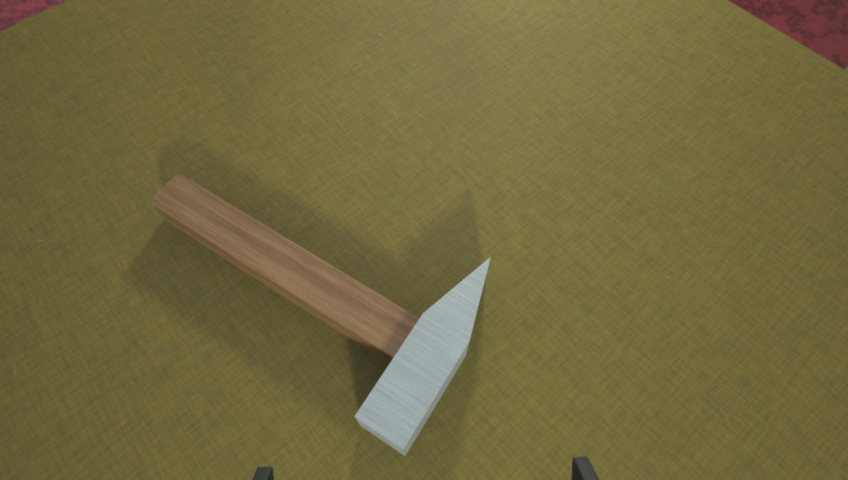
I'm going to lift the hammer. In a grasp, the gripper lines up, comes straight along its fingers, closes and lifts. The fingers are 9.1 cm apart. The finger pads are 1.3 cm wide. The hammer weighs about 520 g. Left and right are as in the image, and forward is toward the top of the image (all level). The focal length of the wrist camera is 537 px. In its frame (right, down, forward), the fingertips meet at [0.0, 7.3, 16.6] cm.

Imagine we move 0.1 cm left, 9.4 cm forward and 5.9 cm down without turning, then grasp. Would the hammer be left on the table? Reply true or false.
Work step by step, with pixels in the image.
Open fingertips: [329, 278] and [515, 273]
Their height above the table: 4.4 cm
Way in: clear.
Between the pads: nothing. They close 1.7 cm short of it.
Answer: true
